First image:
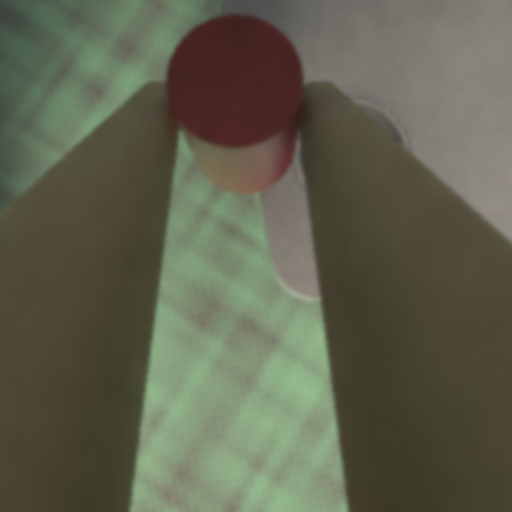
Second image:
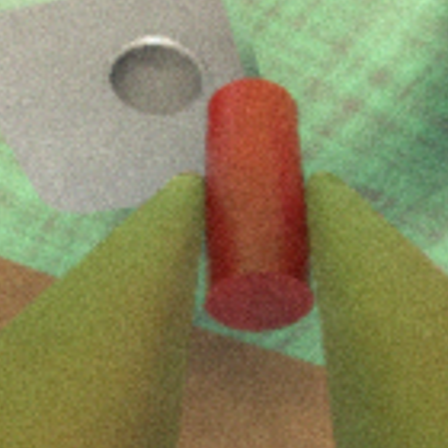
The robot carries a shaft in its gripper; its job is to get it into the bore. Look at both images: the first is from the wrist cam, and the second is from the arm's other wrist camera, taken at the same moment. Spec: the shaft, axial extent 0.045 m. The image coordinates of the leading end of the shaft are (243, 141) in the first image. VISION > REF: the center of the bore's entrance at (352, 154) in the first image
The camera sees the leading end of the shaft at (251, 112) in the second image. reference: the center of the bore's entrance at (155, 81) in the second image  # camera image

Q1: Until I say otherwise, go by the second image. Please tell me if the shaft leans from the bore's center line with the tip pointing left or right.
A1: left

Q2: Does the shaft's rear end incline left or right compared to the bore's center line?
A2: right

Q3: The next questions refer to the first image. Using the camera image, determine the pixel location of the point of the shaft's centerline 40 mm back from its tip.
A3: (235, 88)

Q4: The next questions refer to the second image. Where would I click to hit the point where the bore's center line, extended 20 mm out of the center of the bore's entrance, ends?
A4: (147, 152)

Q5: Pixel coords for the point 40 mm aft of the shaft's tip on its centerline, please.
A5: (258, 280)

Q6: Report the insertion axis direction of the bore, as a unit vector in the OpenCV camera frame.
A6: [0.00, -0.71, 0.71]

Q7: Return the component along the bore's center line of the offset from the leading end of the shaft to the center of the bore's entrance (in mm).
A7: 8.1 mm

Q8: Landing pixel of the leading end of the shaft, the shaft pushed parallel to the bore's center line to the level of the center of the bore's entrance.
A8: (251, 84)

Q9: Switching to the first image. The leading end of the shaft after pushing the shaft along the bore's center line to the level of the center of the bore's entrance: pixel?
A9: (243, 149)

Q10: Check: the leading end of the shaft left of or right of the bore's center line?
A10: left

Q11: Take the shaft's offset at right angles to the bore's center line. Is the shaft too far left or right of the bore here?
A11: left
